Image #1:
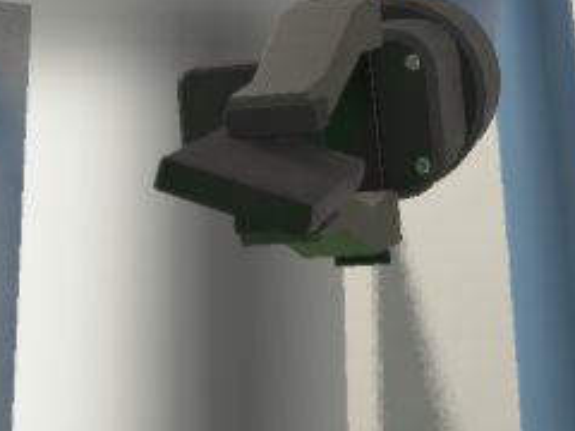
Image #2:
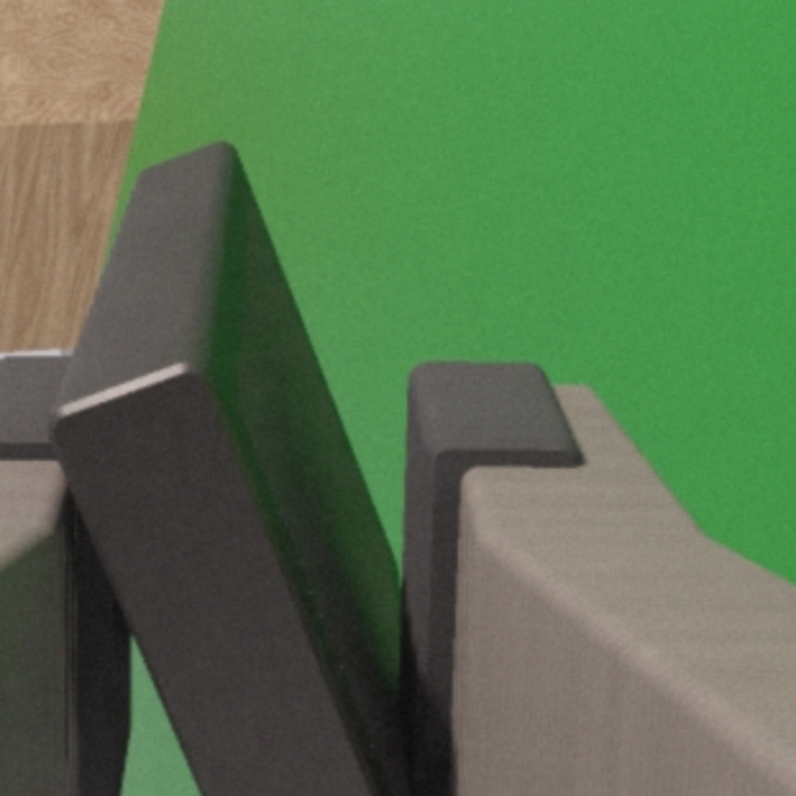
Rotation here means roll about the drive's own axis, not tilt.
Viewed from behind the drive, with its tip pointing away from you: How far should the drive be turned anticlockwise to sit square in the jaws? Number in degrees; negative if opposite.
-22
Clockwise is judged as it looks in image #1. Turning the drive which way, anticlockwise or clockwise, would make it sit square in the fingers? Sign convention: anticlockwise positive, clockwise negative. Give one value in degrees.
22
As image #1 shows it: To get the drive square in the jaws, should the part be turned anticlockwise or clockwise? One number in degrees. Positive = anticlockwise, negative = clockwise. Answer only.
22
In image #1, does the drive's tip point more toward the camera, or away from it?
toward
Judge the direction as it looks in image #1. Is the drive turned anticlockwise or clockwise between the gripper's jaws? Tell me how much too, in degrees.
clockwise, 22°
